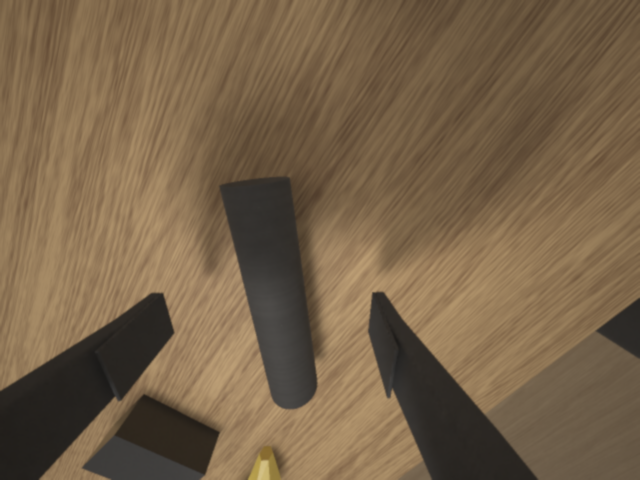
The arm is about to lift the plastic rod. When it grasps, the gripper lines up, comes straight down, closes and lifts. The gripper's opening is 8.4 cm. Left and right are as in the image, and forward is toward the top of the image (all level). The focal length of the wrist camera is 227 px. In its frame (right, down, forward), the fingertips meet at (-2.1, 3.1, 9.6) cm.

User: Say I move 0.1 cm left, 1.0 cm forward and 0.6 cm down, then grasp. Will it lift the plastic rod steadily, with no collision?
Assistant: No

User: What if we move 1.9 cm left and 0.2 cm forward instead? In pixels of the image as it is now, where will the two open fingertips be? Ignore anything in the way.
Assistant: (121, 309) and (324, 308)

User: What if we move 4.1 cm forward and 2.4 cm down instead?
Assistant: (179, 204) and (365, 205)
